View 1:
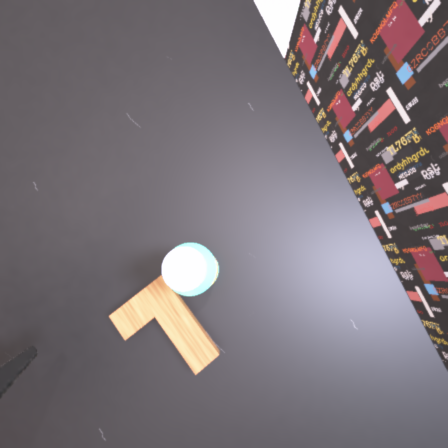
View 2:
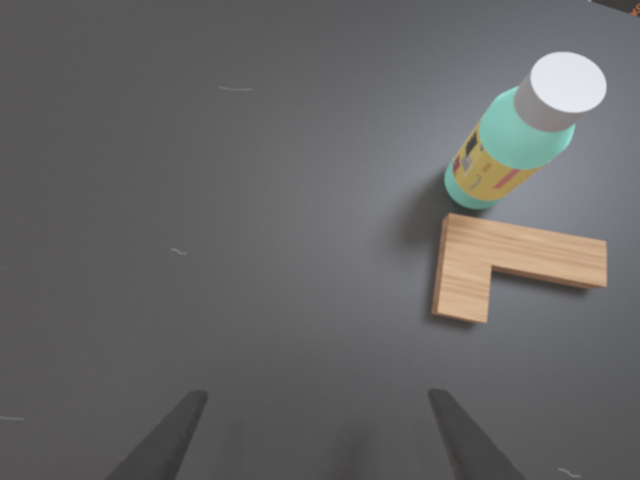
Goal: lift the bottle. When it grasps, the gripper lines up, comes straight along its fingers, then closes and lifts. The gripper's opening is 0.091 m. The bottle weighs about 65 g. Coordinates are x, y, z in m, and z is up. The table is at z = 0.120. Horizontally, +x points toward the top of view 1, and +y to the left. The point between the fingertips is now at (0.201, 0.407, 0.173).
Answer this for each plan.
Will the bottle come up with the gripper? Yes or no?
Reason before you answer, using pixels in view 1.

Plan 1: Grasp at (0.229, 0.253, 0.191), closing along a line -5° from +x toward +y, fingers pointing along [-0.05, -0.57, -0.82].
Open fingertips: (182, 337) and (195, 207)
Their height above the table: 0.071 m
Way in: clear.
The fingers overlap it by 0.023 m from their tips.
Width at the pads: 0.030 m
Once gripped, the pads press on it about 25° from head-on.
Weight: about 65 g
Center of mass: (193, 269)
The pads can hold that.
Answer: Yes
